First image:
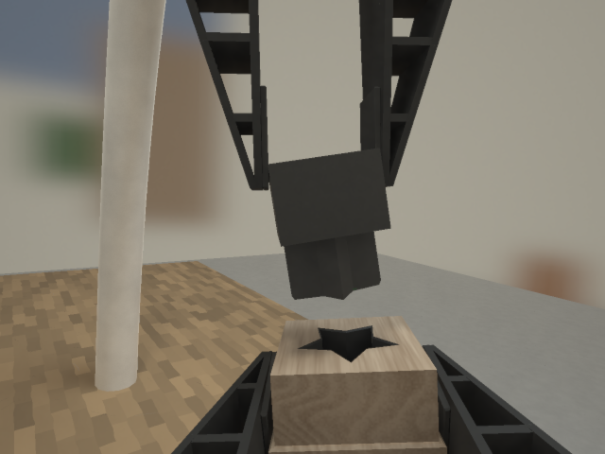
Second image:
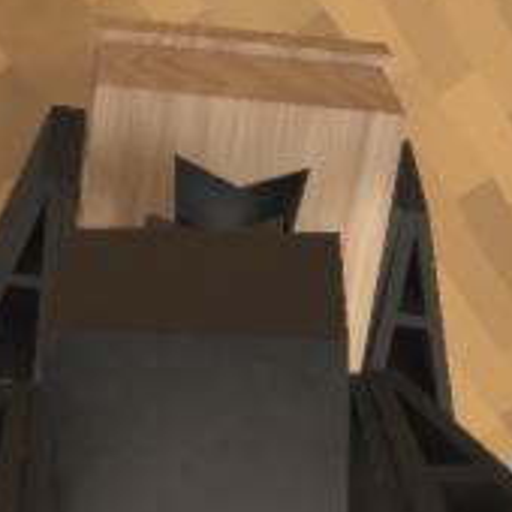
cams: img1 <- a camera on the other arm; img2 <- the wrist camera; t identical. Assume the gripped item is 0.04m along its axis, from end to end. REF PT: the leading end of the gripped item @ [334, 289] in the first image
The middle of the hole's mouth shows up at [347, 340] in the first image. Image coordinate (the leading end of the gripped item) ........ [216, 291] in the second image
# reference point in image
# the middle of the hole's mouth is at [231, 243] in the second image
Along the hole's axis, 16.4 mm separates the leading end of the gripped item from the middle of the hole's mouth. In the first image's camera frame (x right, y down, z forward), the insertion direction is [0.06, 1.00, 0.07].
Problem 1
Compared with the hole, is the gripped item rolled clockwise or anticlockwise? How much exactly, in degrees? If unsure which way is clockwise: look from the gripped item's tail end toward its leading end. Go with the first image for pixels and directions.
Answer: 8 degrees anticlockwise

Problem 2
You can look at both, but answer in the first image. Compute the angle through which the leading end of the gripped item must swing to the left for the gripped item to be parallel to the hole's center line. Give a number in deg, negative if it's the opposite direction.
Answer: 6

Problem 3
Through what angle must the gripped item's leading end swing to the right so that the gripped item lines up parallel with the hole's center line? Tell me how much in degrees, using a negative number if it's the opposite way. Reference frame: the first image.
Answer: -6

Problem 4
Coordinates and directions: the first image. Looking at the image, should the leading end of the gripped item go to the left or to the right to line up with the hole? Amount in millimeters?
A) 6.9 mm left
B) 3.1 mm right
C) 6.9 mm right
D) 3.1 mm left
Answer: B

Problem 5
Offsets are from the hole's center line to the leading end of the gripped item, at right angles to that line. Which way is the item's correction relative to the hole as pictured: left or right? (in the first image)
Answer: Right

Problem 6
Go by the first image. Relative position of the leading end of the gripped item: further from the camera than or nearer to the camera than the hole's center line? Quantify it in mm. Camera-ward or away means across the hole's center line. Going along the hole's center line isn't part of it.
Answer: 1.3 mm further
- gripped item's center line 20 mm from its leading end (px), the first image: [325, 227]
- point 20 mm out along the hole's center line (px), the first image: [344, 278]
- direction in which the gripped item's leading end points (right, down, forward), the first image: [0.15, 0.99, 0.07]
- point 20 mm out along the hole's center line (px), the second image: [240, 318]
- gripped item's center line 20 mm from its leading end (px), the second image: [207, 380]
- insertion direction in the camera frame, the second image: [0.06, -0.32, 0.95]
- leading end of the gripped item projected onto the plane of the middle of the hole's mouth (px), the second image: [211, 232]
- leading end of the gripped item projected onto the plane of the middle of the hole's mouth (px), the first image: [337, 339]
